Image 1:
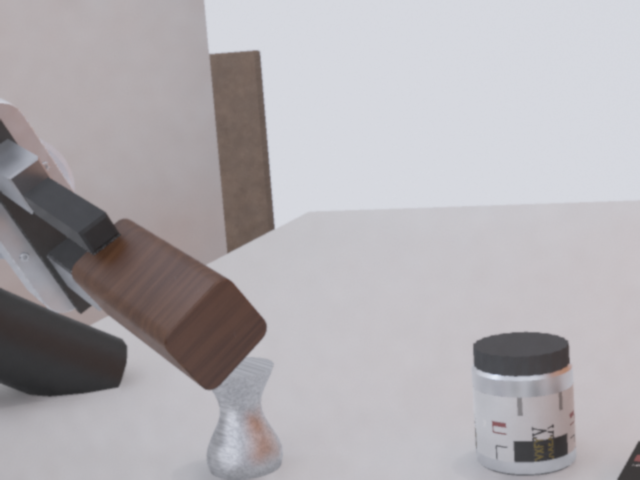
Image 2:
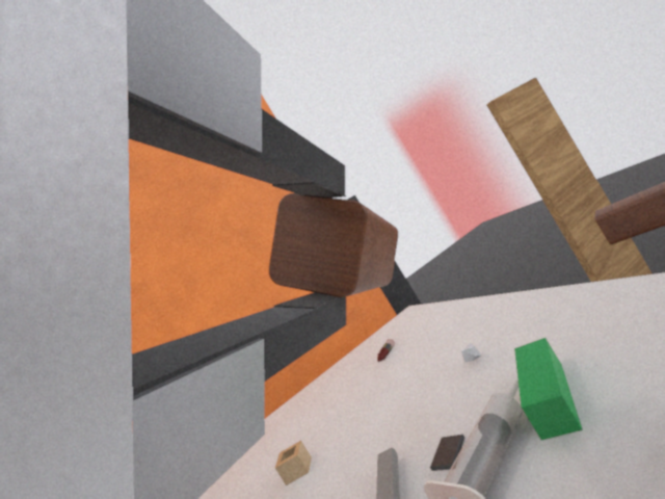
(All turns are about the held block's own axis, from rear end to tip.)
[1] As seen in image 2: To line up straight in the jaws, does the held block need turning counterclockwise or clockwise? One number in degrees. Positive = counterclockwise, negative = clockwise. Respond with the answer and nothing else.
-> 9
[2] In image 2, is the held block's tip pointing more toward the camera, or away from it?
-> Away
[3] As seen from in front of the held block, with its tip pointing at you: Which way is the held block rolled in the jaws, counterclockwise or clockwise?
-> Counterclockwise
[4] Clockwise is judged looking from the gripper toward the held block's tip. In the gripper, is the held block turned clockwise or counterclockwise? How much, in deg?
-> Clockwise, 9 degrees
